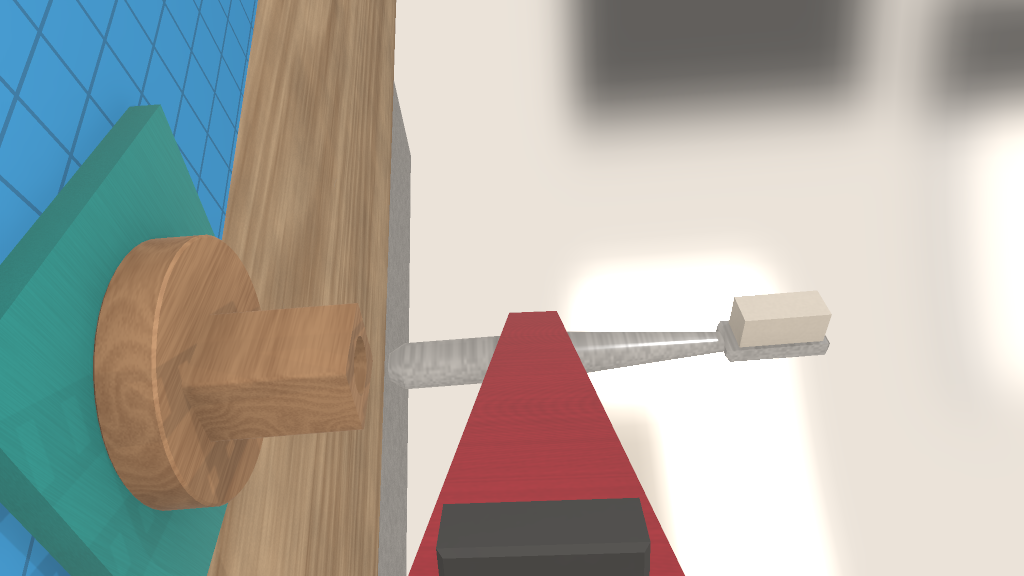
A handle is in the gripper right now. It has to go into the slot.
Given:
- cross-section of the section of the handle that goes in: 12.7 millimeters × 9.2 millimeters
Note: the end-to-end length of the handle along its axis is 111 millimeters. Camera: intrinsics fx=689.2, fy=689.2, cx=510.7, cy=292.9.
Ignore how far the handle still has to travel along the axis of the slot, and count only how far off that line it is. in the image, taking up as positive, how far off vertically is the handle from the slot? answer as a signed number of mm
-1.1 mm
